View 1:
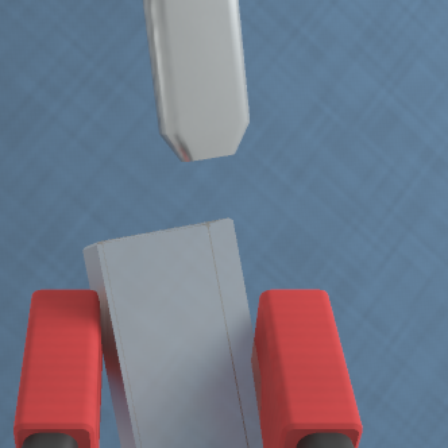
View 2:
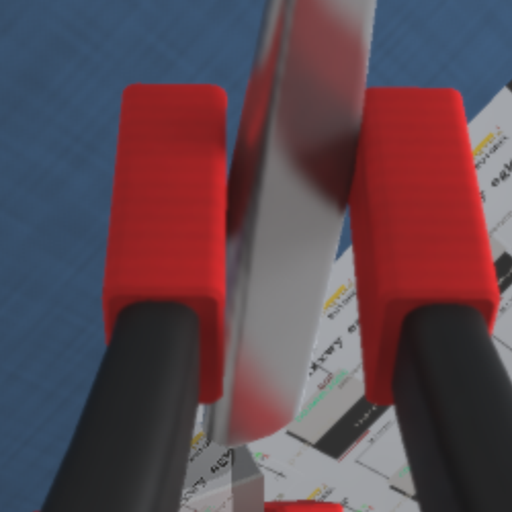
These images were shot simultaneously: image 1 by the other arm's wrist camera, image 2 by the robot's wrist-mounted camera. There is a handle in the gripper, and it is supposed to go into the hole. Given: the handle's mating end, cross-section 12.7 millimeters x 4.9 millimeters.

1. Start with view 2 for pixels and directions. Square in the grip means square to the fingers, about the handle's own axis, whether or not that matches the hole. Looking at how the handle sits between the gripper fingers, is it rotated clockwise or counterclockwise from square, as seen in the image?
Counterclockwise

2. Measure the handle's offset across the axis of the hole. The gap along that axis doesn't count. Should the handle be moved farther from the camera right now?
Yes

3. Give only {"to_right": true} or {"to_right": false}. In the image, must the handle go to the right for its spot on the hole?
{"to_right": false}

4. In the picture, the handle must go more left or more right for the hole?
More left

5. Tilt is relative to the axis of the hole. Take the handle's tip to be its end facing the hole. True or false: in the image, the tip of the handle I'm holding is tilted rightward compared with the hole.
False

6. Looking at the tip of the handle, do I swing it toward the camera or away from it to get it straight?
Toward
